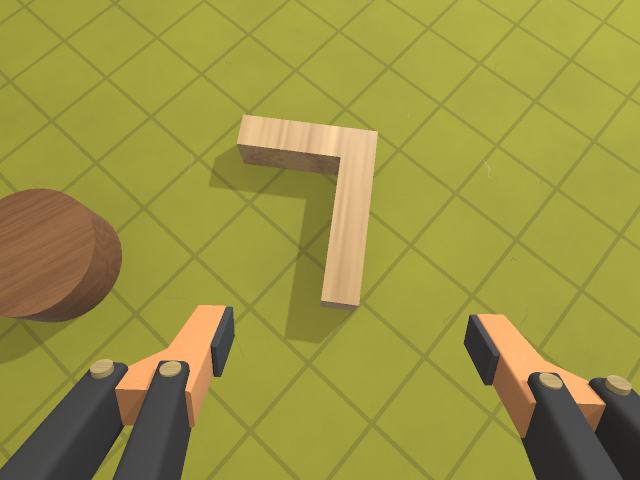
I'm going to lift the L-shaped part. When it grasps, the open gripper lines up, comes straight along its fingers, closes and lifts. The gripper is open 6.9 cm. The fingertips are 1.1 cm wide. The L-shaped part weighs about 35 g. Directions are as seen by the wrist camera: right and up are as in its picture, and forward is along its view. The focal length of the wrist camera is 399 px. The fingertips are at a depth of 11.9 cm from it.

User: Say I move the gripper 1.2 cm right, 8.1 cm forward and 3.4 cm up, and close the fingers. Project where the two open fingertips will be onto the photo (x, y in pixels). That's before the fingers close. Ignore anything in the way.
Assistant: (293, 219) and (431, 224)

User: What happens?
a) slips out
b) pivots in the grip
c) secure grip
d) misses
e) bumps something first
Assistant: c
